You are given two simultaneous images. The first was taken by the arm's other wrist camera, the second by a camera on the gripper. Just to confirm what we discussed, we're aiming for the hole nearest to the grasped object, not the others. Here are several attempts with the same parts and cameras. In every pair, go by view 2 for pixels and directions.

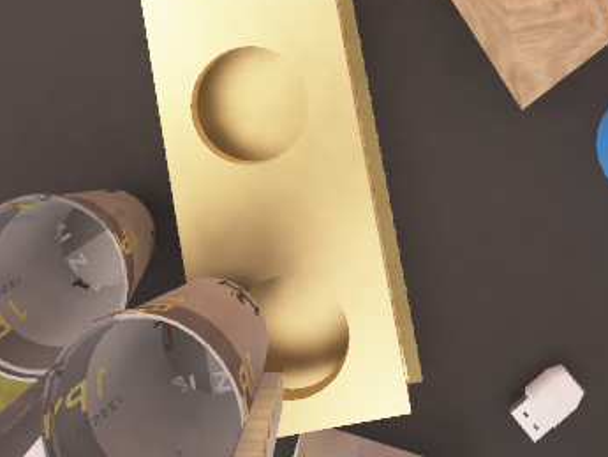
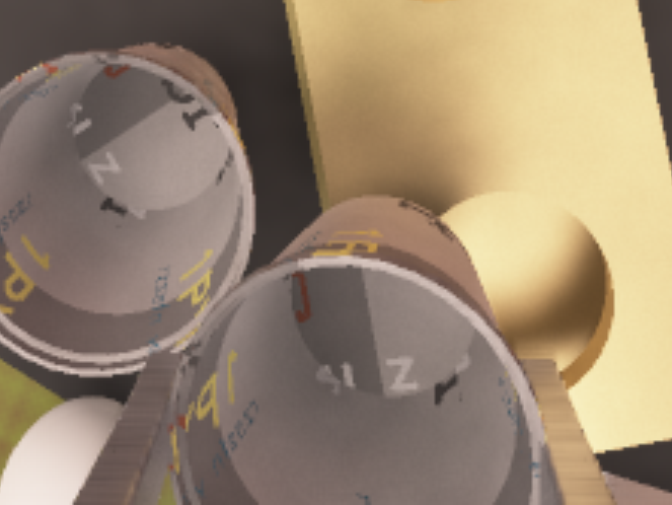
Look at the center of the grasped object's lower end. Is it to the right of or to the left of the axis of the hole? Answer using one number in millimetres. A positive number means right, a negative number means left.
-25.5
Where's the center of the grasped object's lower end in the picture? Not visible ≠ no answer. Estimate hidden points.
[383, 296]
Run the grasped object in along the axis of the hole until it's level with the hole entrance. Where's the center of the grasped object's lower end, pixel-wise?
[382, 288]
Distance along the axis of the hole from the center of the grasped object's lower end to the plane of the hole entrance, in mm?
2.7 mm

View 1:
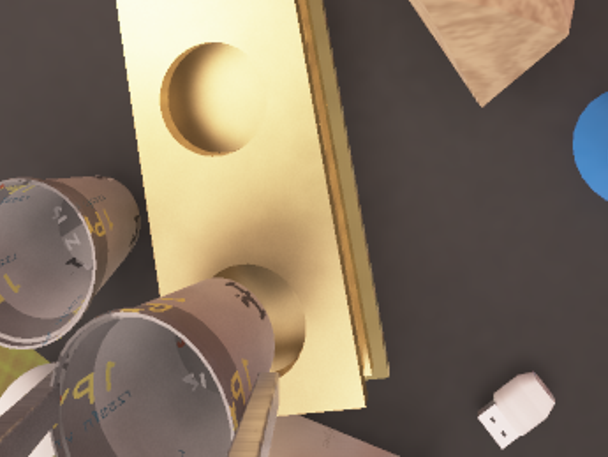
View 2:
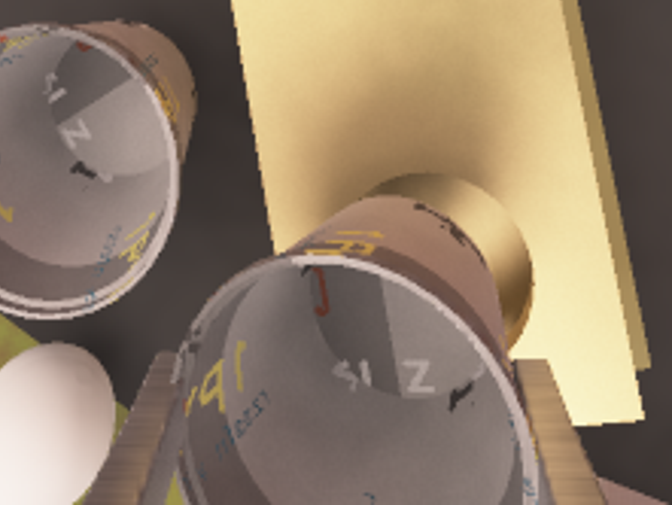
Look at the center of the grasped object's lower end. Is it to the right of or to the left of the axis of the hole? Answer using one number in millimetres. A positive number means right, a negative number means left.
-5.8
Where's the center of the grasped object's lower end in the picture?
[400, 297]
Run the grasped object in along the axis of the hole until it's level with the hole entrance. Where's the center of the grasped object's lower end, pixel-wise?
[403, 271]
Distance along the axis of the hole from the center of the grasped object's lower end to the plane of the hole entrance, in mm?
9.1 mm

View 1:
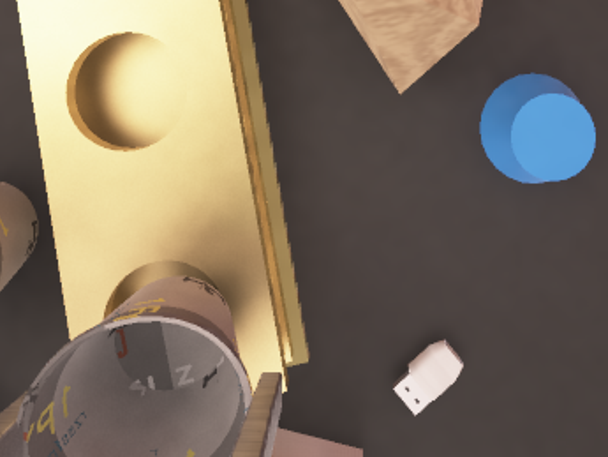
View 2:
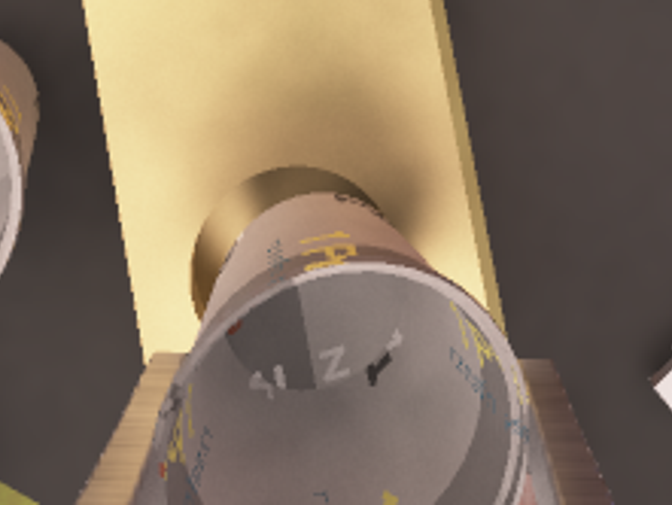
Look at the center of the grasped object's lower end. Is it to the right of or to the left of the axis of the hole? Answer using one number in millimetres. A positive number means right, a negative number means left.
+4.1
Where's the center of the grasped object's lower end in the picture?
[314, 291]
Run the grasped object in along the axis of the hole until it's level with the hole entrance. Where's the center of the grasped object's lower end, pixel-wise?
[314, 284]
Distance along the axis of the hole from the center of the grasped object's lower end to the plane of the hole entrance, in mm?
2.7 mm

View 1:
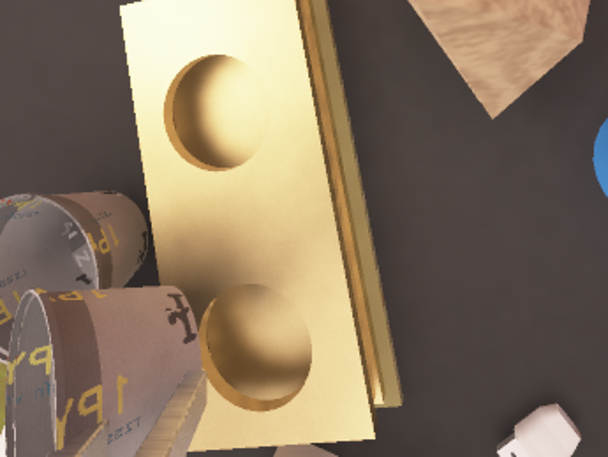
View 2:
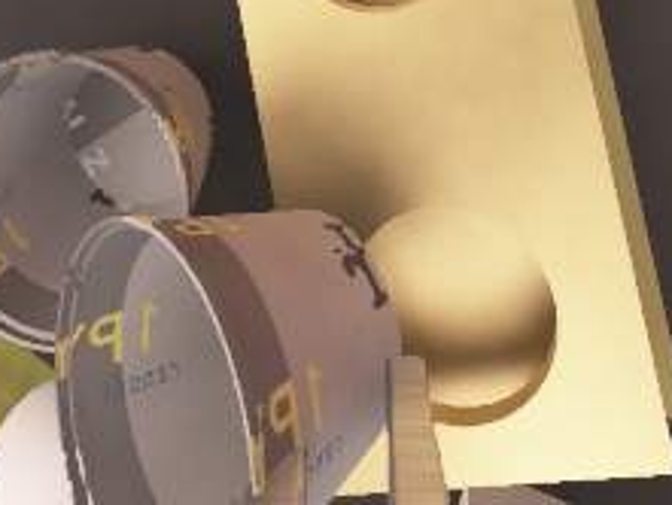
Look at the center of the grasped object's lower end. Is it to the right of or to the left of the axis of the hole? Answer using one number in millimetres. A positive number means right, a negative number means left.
-23.3
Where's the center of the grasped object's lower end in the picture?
[326, 322]
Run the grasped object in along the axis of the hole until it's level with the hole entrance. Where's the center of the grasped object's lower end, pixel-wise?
[339, 286]
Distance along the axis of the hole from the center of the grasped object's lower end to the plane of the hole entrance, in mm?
12.2 mm
